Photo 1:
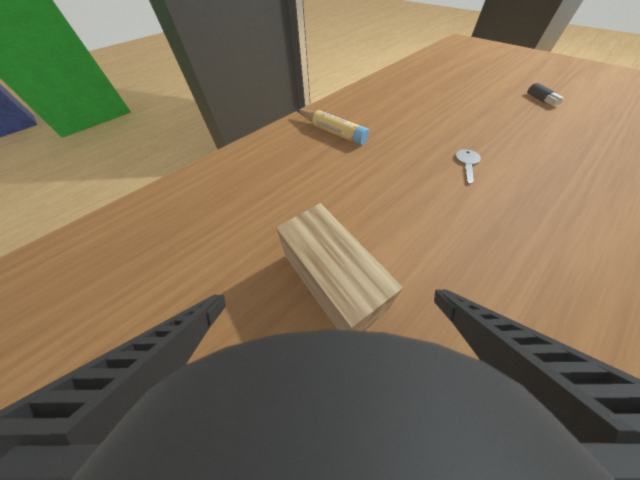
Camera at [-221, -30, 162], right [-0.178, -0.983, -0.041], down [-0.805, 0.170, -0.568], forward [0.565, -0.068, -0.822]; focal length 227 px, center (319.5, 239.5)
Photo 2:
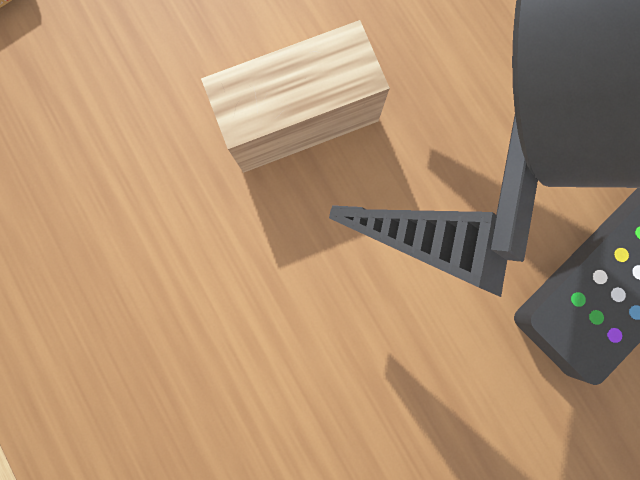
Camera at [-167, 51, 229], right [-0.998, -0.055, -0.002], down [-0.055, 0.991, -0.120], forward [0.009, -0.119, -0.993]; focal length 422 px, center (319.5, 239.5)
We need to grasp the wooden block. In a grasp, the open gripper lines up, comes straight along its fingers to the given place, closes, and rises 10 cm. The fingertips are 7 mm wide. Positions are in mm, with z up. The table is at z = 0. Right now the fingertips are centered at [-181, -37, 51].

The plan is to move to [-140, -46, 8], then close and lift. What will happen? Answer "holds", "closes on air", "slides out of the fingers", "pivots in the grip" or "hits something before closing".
holds

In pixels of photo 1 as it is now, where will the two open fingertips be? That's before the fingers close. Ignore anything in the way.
[260, 267] and [398, 263]

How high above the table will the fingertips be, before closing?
8 mm

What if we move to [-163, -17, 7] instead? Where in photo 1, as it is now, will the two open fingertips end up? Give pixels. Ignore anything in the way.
[222, 303] and [371, 299]

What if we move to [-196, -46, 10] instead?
[263, 344] and [434, 342]

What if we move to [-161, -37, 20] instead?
[244, 288] and [403, 284]

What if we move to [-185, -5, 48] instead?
[163, 322] and [373, 318]

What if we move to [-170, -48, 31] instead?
[256, 292] and [430, 287]

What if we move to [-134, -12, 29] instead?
[205, 253] and [356, 249]

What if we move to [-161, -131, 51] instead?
[389, 238] and [573, 232]

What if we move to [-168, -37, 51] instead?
[226, 277] and [422, 272]
